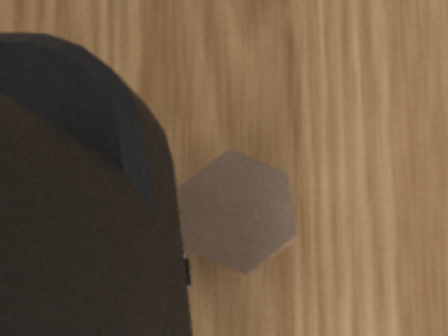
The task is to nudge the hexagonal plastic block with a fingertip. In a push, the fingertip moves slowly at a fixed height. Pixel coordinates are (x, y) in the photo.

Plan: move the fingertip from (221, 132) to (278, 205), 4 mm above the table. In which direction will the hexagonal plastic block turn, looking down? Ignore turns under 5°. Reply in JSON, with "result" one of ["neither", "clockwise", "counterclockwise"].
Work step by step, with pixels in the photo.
In the photo, it goes mostly down.
The center of mass is at (242, 216). Projected to the push's height, it's at (246, 219).
The push's line passes right of the center of mass.
Pushing down, right of the center of mass, turns it clockwise.
Answer: {"result": "clockwise"}
